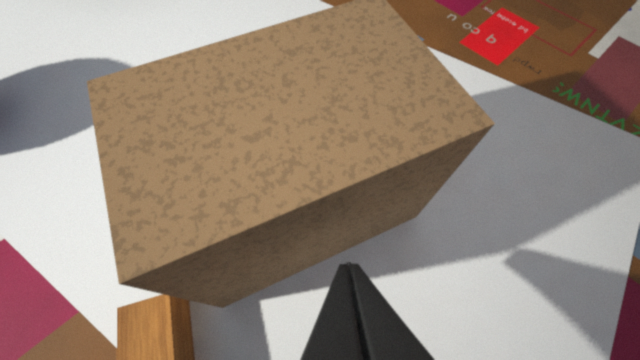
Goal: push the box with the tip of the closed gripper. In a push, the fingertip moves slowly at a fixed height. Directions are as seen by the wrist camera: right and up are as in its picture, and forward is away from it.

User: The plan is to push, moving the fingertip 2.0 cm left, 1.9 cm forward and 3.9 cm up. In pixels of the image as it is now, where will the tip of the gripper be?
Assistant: (295, 163)

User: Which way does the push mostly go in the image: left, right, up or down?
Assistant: up

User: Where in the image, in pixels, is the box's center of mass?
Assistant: (293, 166)

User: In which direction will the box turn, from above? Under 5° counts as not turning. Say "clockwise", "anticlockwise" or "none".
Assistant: none

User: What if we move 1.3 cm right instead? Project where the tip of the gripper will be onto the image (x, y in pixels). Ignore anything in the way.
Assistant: (384, 270)

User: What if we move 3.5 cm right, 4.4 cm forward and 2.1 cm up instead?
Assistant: (410, 201)

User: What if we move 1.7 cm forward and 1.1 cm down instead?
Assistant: (344, 284)
